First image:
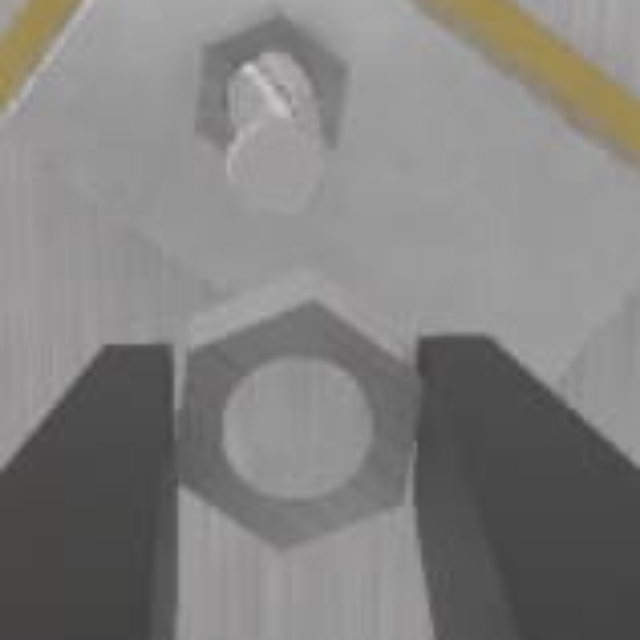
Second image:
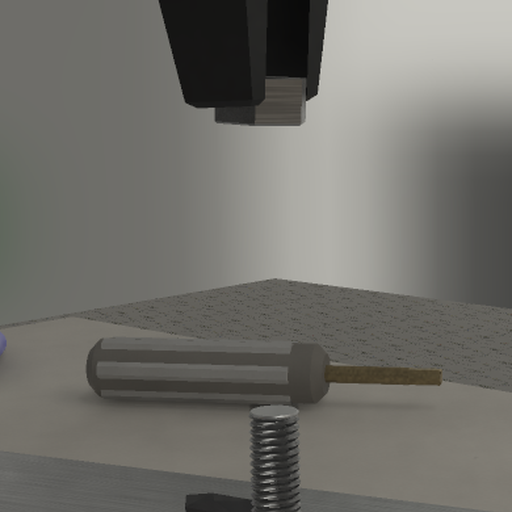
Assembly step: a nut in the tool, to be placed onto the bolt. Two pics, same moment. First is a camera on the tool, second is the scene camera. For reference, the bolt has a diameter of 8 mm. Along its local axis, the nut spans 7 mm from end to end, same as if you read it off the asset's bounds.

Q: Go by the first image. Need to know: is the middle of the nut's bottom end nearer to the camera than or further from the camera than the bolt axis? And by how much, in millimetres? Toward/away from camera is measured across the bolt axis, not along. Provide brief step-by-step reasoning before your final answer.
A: The first image: leading end at [293, 388], bolt at [277, 168]
The second image: leading end at [260, 123], bolt at [273, 410]
Let g be the gap along the axis, d the offset away from the first image's camera, and s the offset to the right in the first image
s ≈ -0.2 mm
In the first image it looks 12.6 mm out along the axis: 0.26 g + 0.97 d = 12.6
In the second image it looks 43.1 mm out along the axis: 0.97 g + 0.1 d - 0.22 s = 43.1
Solving: g = 44.3 mm, d = 1.1 mm
So: Further, 1.1 mm
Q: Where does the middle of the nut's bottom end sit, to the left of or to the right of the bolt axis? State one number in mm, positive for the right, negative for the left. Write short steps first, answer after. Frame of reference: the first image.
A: Leading end at [293, 388], bolt at [277, 168]
Gap along the axis ≈ 44.2 mm
Pushed straight on, it lands at [276, 182]
Its miss has a component of 2.1 px to the left
Scale that way ≈ 12.95 px/mm
Offset = 2.1 / 12.95 = 0.2 mm
So: -0.2
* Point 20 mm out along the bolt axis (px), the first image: [284, 245]
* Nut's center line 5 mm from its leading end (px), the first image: [295, 418]
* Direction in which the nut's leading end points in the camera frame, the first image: [0.05, -0.38, 0.92]
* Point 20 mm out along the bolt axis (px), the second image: [270, 283]
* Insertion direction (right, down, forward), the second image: [0.01, 0.98, 0.18]
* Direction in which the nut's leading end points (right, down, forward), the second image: [-0.03, 0.98, 0.20]
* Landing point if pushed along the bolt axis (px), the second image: [267, 409]
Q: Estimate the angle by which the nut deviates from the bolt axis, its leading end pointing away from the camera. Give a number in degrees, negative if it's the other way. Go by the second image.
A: 1
